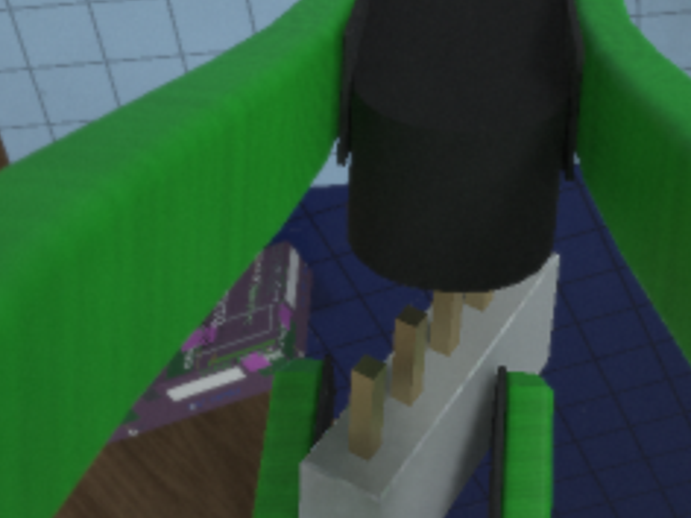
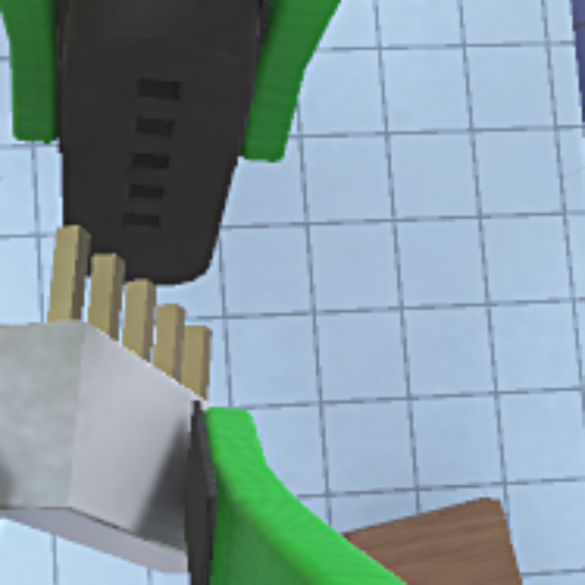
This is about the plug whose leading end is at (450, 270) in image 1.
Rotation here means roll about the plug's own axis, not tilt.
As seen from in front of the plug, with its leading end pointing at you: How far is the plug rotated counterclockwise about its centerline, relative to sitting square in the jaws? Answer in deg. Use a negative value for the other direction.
-26
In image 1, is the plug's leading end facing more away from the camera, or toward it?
Toward
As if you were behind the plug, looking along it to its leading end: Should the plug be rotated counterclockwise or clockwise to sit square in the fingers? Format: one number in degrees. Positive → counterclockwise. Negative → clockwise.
-26
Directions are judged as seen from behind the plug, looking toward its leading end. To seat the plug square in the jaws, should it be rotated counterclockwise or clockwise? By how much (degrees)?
Clockwise, 26 deg
